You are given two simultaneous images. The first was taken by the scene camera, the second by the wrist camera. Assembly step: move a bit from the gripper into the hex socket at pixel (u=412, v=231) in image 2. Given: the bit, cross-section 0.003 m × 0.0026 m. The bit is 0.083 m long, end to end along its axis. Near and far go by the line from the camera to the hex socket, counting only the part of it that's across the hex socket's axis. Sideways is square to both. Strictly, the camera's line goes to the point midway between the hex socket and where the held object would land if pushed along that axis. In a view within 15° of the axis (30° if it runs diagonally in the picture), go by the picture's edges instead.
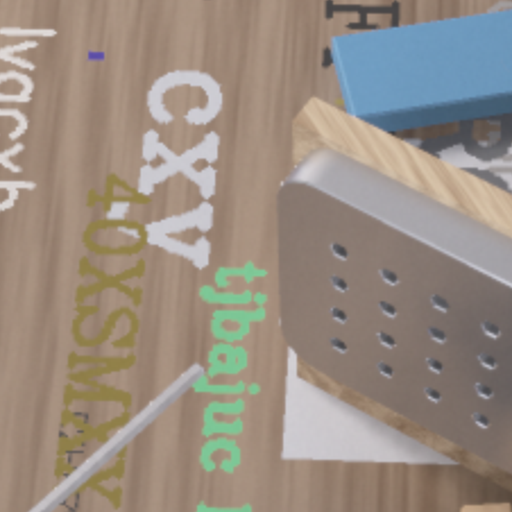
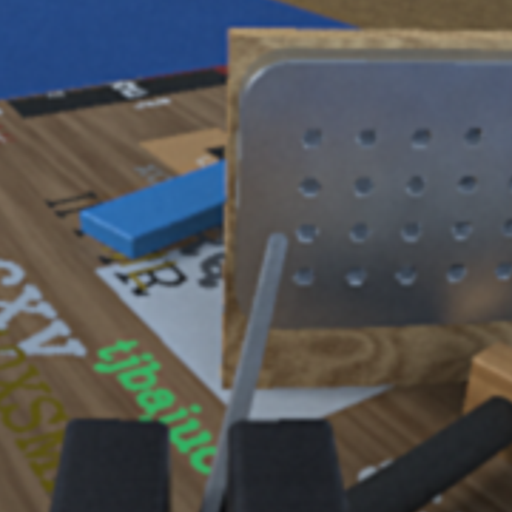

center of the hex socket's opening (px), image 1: [435, 365]
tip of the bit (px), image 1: [200, 368]
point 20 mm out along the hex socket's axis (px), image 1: [380, 439]
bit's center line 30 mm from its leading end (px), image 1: [84, 472]
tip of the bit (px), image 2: [278, 239]
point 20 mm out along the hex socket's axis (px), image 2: [433, 278]
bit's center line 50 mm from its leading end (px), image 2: [230, 443]
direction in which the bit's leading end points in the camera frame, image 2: [0.19, -0.29, 0.94]
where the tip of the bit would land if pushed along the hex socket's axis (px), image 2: [265, 161]
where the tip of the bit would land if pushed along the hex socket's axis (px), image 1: [298, 245]

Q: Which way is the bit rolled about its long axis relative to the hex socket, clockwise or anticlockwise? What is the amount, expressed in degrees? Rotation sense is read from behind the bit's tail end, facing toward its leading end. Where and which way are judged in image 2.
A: Hard to tell from this view: probably between 15° clockwise and 32° anticlockwise. A closer look or another angle would help.

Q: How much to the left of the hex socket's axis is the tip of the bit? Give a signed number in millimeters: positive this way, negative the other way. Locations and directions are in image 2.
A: 24

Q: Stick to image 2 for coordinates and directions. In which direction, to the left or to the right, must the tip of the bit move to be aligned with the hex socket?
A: right

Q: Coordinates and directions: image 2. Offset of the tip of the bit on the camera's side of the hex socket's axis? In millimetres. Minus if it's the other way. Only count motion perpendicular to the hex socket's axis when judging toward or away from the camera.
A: 26

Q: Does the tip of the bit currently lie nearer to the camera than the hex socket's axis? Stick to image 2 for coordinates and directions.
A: yes
